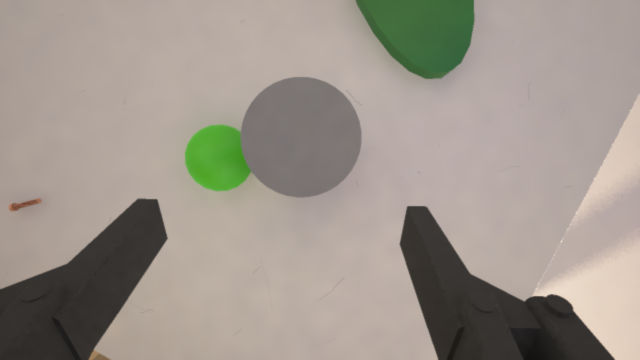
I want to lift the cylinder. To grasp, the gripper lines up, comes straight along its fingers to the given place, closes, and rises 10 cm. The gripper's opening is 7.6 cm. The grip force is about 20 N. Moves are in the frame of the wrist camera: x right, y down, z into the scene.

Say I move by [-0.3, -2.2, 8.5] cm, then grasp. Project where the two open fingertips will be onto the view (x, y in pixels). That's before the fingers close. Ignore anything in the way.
[230, 163] and [360, 167]

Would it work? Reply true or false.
true

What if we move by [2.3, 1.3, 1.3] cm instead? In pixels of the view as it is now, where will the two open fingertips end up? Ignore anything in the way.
[246, 251] and [458, 257]

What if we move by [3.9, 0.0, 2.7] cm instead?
[294, 211] and [482, 216]

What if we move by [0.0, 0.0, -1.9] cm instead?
[125, 229] and [422, 237]
